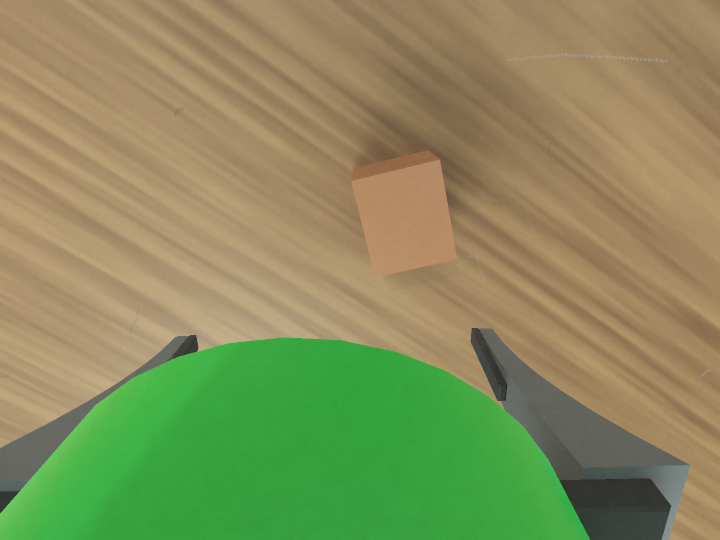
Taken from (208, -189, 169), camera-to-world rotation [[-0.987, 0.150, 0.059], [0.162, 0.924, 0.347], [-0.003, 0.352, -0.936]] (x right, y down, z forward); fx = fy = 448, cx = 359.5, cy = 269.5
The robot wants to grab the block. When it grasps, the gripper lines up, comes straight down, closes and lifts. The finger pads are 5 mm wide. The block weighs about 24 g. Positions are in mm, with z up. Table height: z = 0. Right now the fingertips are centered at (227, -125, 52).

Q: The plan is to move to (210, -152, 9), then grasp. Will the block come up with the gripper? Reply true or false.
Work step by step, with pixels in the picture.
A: Open fingertips: (261, 212) and (484, 206)
Their height above the table: 9 mm
Way in: clear.
The fingers overlap it by 19 mm from their tips.
Width at the pads: 28 mm
Once gripped, the pads press on it about 10° from head-on.
Weight: about 24 g
Center of mass: (402, 211), 1 mm horizontally from the middle of where it's gripped
The pads can hold that.
Answer: true

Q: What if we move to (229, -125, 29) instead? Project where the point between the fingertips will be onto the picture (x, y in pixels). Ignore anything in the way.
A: (333, 305)

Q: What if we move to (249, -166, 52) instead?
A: (224, 219)

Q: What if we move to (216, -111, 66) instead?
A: (380, 401)

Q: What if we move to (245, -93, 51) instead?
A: (298, 432)
